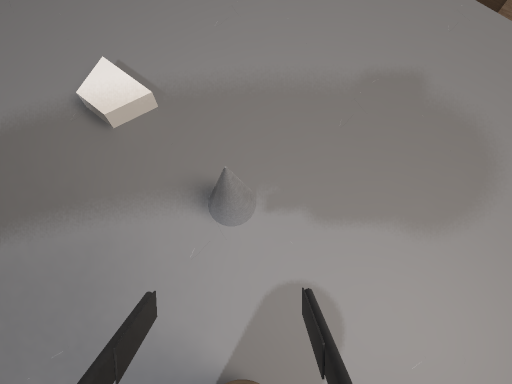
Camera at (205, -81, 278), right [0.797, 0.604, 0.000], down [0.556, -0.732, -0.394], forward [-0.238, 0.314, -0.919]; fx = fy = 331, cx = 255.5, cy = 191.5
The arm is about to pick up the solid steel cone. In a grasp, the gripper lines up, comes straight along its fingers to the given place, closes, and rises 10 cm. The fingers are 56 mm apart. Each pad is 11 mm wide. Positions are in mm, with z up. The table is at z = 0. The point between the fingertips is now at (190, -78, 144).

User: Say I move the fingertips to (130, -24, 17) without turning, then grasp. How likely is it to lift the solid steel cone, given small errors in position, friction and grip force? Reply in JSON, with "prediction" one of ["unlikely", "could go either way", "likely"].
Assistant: {"prediction": "unlikely"}
